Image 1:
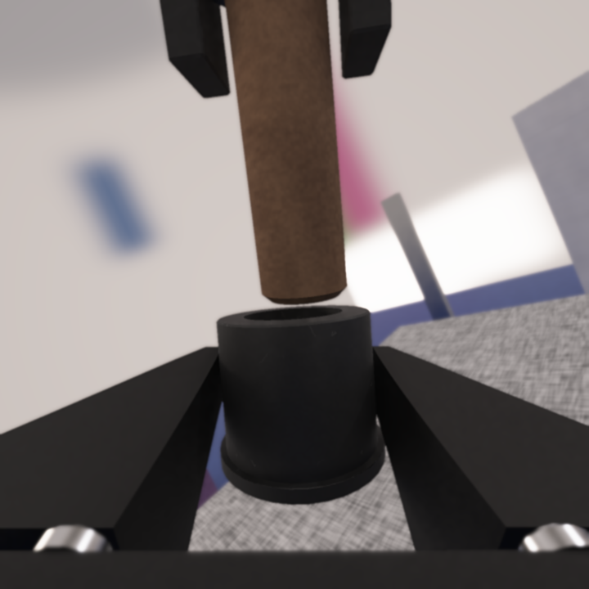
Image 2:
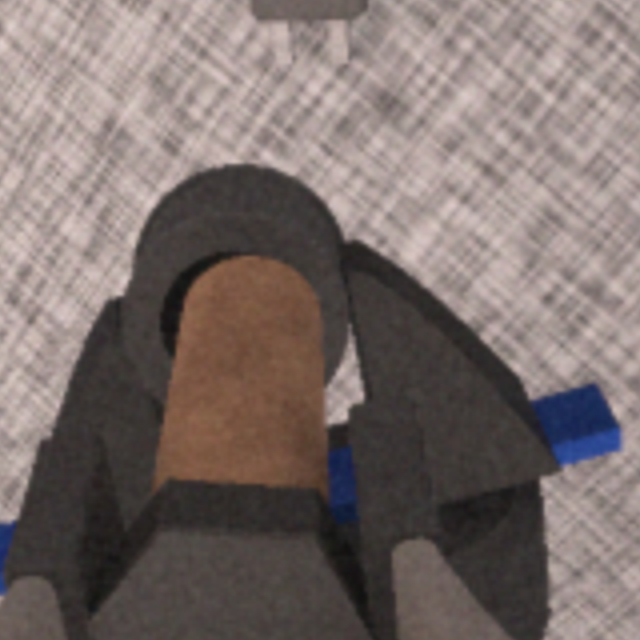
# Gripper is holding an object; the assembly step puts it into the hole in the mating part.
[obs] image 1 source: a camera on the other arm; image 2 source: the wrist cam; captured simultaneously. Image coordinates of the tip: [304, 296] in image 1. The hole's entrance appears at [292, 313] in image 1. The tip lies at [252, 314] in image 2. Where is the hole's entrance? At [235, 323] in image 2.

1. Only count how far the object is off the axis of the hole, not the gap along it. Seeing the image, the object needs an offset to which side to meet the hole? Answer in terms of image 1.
The left

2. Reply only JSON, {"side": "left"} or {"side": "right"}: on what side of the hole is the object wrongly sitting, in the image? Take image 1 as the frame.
{"side": "right"}

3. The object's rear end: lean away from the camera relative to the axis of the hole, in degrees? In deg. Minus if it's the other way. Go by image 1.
-8.2

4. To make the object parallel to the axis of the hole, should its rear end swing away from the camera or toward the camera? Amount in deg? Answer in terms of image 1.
Away, 8.2°

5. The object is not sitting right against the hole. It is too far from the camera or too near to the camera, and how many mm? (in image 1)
Too far from the camera, by 2.0 mm.

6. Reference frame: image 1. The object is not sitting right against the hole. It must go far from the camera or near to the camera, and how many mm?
Near to the camera, by 2.0 mm.

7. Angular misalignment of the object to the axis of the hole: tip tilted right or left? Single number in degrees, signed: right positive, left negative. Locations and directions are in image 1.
+1.8

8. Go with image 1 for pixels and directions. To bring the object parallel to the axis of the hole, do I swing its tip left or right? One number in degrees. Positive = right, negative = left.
-1.8
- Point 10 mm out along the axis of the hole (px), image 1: [289, 271]
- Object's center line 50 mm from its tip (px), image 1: [282, 70]
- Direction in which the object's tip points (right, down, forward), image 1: [0.11, 0.98, 0.19]
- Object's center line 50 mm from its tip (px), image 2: [240, 495]
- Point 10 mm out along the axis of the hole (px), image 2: [232, 343]
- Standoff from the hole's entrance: 3.6 mm
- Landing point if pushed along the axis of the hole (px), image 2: [252, 307]
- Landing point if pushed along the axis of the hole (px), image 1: [305, 311]
